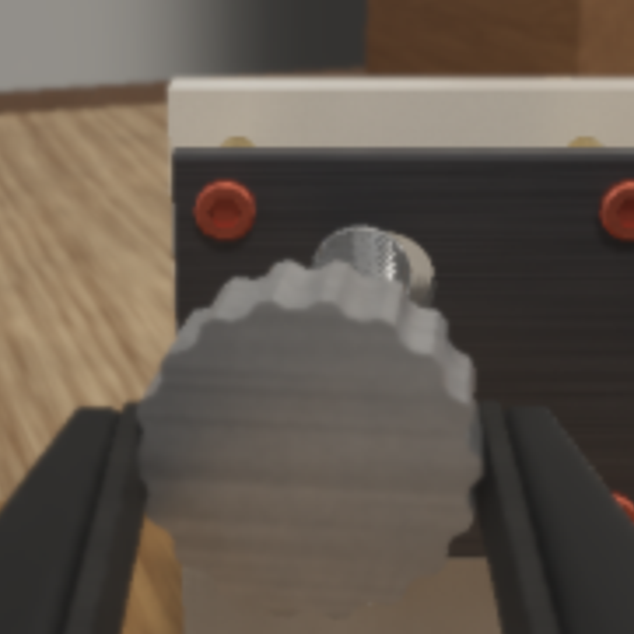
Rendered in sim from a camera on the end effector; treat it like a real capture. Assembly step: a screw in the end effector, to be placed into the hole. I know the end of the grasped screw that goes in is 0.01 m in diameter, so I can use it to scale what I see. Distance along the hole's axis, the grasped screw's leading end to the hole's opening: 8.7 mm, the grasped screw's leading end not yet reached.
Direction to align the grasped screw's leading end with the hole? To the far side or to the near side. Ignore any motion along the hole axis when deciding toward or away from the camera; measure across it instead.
far side
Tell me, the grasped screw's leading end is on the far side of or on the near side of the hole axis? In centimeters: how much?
0.44 cm to the near side
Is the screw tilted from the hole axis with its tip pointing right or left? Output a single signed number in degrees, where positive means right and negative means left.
+7.5
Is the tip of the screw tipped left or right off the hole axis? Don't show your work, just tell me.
right
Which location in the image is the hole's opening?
(380, 285)
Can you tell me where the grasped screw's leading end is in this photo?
(362, 272)
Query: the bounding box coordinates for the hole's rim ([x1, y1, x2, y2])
[326, 232, 435, 336]
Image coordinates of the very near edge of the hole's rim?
(373, 232)
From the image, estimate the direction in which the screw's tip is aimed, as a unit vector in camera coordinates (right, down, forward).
[0.13, -0.29, 0.95]
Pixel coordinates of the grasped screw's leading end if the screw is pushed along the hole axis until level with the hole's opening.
(359, 247)
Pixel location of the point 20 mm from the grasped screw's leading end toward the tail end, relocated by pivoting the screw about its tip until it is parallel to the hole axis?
(370, 346)
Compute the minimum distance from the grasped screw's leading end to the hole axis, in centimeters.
0.47
